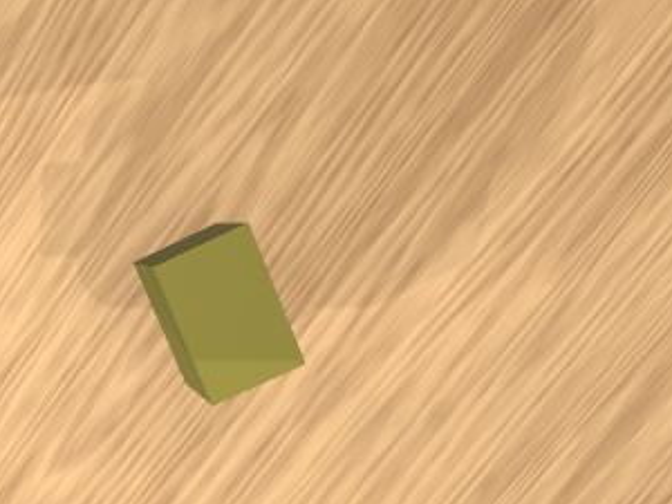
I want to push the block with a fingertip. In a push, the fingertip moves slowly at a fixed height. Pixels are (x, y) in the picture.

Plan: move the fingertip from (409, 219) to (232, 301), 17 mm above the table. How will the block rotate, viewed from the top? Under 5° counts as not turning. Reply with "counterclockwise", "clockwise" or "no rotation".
no rotation
